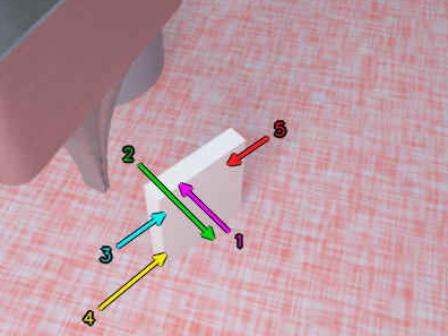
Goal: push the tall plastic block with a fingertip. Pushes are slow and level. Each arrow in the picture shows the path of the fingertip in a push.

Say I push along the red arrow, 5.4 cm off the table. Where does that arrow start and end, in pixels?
From [266, 138] to [229, 163]

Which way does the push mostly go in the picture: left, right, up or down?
left

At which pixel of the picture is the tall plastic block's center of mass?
[197, 200]

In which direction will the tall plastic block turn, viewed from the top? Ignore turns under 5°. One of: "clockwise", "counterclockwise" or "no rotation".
no rotation
